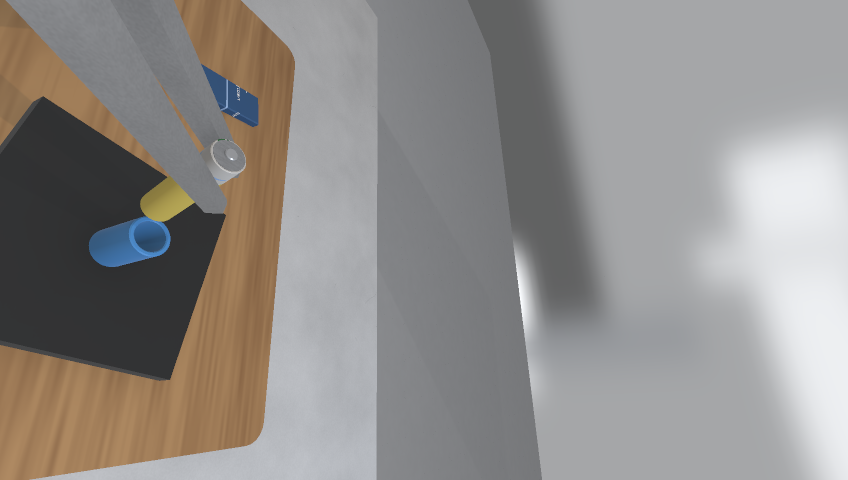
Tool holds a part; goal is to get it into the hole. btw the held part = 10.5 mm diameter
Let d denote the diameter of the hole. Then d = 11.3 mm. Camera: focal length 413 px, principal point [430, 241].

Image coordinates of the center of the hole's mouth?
[151, 236]
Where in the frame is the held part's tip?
[157, 207]
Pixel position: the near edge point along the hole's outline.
[136, 241]
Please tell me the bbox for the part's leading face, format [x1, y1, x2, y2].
[140, 193, 173, 221]
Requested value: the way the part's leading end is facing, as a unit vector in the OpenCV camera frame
[-0.81, 0.29, 0.52]
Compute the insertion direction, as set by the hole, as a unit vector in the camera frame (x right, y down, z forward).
[-0.91, 0.18, 0.38]
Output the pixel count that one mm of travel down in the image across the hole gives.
2.9
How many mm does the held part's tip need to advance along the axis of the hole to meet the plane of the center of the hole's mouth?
12.0 mm
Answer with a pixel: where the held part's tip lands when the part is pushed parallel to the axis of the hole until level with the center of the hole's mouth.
[134, 214]
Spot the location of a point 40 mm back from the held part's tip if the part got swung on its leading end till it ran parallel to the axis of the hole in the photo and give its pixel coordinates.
[245, 178]
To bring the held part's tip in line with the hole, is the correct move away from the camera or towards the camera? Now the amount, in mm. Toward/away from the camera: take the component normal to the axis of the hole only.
away, 2.1 mm
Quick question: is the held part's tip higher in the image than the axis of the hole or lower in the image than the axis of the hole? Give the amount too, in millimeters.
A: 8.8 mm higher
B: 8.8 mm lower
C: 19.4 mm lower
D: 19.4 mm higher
A
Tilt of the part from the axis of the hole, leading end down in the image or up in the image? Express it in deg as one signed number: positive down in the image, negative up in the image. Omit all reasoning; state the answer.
9
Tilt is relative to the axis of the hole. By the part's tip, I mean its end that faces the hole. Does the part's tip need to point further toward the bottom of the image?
No
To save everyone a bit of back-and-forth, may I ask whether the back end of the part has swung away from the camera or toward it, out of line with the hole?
Toward
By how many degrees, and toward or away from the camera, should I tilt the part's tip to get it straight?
7 degrees, toward the camera.
